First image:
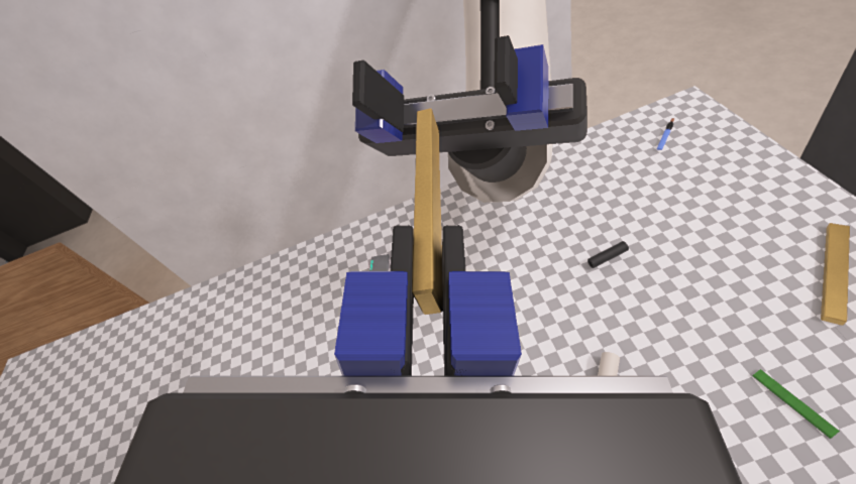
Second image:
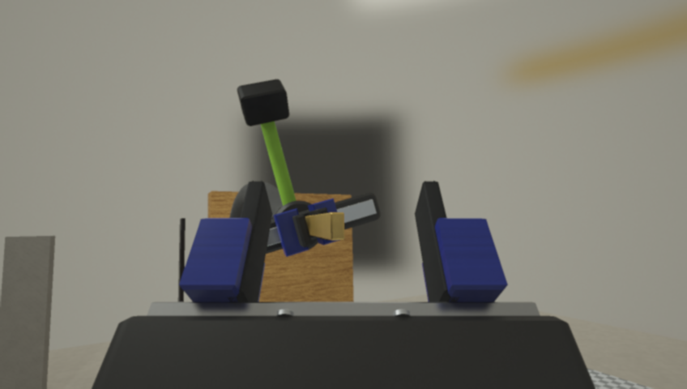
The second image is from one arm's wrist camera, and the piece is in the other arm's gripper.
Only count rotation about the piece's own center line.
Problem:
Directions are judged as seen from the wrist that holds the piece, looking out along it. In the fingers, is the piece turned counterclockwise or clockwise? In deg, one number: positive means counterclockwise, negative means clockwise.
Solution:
+15
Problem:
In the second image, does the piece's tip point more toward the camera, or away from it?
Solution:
toward
